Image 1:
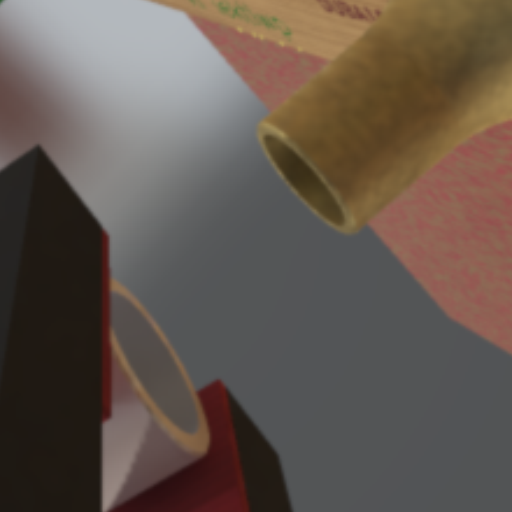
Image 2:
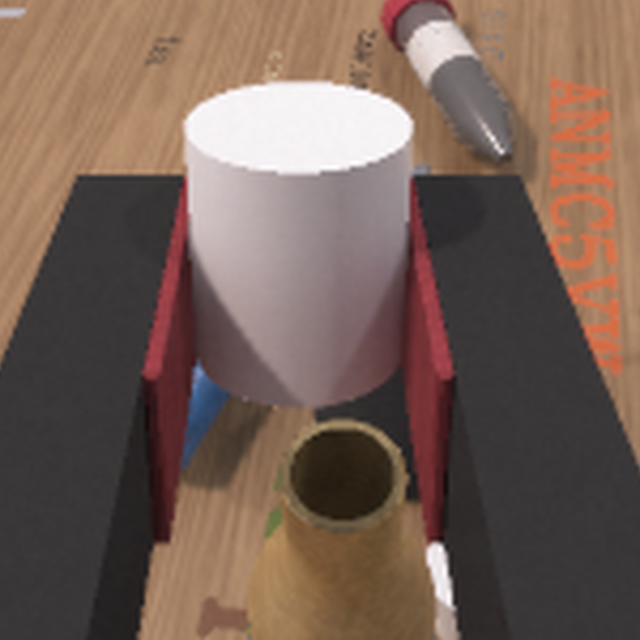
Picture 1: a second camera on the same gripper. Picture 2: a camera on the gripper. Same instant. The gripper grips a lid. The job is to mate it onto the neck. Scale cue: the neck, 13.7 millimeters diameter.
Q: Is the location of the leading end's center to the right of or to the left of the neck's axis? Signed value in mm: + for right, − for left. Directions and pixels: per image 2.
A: -4.2
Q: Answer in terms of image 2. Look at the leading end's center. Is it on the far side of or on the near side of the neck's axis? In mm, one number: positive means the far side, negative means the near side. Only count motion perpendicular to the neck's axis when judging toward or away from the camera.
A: 0.2
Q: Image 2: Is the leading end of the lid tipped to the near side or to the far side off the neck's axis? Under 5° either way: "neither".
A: near side
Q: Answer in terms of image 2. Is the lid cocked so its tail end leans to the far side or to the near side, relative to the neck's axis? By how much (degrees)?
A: 18° to the far side
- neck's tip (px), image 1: (303, 180)
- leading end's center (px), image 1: (153, 361)
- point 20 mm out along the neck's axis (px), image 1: (141, 318)
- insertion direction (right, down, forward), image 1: [0.76, -0.64, 0.06]
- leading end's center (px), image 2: (298, 345)
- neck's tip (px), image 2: (342, 472)
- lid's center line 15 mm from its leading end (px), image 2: (298, 204)
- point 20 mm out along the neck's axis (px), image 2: (343, 357)
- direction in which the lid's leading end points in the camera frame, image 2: [0.00, 0.92, 0.40]
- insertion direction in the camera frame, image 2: [0.02, 0.75, 0.66]
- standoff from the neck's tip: 21.7 mm
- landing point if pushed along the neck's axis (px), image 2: (303, 471)
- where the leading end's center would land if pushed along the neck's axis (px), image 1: (326, 213)
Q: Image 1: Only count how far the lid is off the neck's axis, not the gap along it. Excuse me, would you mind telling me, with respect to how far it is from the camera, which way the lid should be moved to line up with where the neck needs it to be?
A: Nearer the camera
